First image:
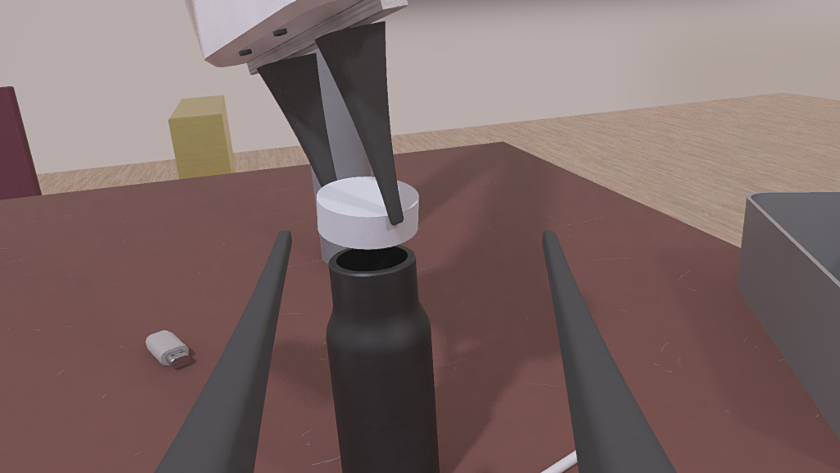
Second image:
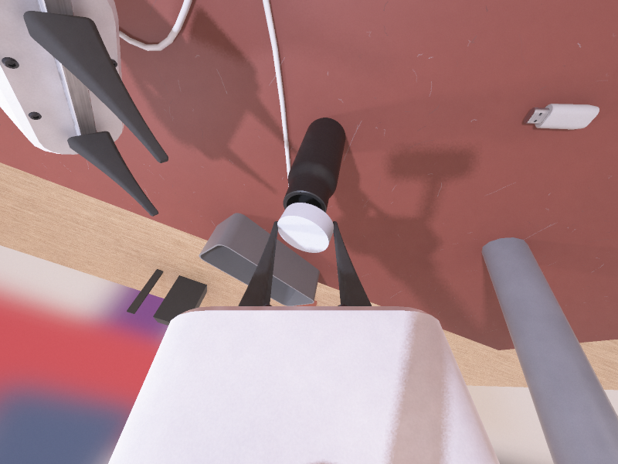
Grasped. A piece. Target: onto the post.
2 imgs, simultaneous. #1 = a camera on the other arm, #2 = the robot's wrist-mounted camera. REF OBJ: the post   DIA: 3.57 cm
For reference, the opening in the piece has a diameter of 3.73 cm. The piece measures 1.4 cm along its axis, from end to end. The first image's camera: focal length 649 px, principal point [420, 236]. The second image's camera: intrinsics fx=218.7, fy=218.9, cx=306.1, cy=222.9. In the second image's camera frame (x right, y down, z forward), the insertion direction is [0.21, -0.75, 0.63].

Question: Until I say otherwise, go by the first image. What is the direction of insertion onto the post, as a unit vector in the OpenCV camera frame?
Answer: [0.06, 0.94, 0.33]
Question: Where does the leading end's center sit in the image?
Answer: [368, 226]
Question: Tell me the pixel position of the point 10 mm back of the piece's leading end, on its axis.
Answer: [368, 204]
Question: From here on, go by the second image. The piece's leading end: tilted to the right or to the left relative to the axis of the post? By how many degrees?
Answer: right, 9°
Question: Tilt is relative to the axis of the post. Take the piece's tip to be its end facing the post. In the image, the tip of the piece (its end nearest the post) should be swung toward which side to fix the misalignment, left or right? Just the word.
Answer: left
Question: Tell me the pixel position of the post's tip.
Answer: [304, 208]
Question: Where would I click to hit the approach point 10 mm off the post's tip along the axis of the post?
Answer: [301, 217]
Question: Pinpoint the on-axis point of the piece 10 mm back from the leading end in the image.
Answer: [304, 231]
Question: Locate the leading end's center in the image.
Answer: [308, 222]
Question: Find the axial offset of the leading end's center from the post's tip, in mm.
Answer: 11.2 mm
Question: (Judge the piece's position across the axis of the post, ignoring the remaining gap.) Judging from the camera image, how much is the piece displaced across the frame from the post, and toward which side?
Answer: 6.4 mm toward the right
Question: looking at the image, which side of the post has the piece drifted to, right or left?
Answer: right
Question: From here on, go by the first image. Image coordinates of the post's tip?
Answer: [372, 257]
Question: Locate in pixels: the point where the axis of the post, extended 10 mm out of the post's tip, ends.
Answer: [369, 234]
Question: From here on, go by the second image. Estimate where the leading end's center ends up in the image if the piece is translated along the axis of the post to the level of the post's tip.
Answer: [311, 211]
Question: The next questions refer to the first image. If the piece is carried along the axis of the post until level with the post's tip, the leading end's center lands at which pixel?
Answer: [370, 251]
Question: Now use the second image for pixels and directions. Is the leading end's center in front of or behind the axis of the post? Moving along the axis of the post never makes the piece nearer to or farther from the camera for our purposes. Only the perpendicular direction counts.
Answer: behind
